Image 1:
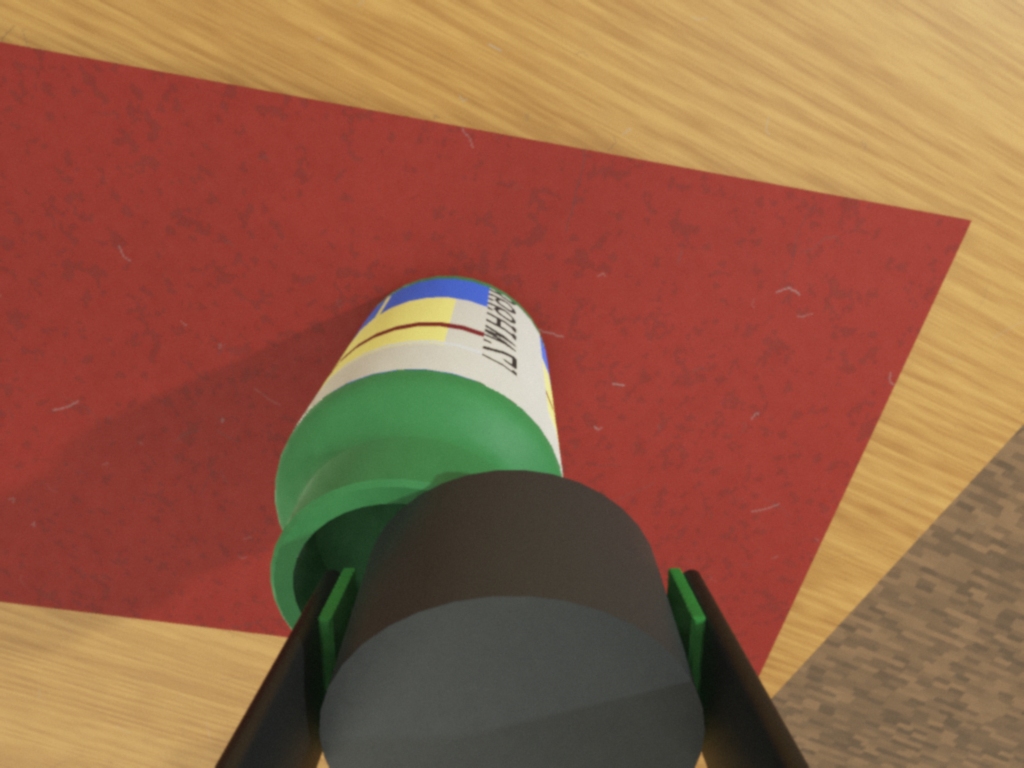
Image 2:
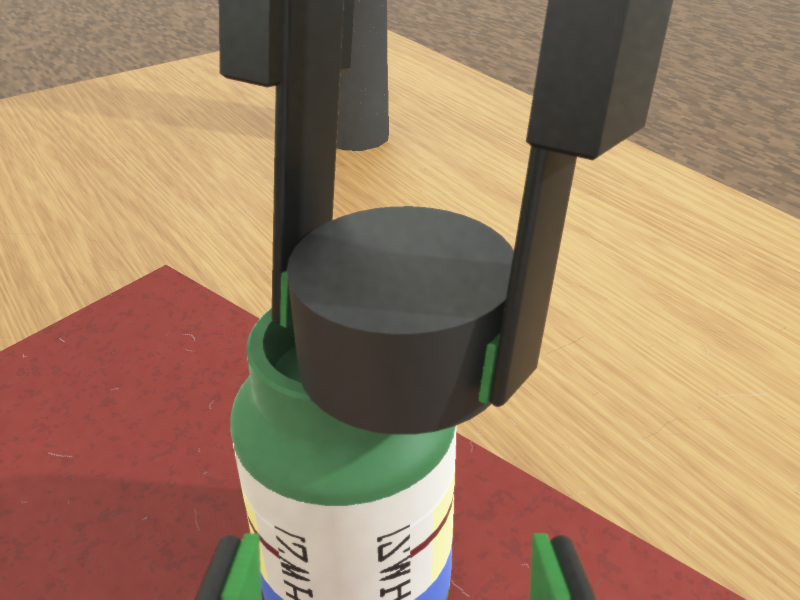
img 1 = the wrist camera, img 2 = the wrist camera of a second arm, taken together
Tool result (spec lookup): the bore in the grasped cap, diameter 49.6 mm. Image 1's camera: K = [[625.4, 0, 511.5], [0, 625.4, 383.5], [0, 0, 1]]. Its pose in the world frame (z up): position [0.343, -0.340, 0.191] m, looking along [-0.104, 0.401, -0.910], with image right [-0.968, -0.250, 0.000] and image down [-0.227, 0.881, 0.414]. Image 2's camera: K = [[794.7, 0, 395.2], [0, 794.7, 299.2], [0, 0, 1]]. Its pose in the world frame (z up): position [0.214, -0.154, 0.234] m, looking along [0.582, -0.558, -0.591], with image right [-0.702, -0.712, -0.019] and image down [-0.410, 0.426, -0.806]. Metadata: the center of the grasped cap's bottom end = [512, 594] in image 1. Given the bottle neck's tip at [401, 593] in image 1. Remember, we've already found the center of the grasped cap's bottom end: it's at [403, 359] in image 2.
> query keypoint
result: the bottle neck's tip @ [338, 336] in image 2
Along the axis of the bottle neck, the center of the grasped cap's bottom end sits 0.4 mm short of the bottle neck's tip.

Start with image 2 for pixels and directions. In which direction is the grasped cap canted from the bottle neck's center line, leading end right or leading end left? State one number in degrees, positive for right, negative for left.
0

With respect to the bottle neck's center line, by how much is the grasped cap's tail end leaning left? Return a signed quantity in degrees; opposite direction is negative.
0

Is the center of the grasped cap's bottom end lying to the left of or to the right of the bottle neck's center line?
Right

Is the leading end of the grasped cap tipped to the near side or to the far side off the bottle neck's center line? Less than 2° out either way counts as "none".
none

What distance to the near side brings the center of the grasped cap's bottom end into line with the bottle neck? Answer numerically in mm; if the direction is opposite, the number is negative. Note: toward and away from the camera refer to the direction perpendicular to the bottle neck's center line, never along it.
-11

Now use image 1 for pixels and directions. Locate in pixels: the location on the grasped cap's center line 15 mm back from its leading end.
[511, 661]

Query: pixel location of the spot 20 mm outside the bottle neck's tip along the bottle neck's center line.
[380, 687]

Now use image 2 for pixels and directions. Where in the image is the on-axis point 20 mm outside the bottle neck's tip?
[332, 273]

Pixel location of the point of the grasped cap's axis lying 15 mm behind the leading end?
[403, 311]

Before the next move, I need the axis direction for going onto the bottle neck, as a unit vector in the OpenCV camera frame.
[0.02, 0.81, 0.59]

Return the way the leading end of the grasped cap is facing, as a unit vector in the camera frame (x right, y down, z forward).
[0.02, 0.81, 0.59]

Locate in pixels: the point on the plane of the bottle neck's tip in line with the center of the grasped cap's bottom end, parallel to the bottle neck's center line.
[404, 360]

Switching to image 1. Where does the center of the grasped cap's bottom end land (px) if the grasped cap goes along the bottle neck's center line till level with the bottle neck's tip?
[512, 592]

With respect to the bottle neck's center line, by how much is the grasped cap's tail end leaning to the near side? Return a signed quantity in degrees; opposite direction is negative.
0
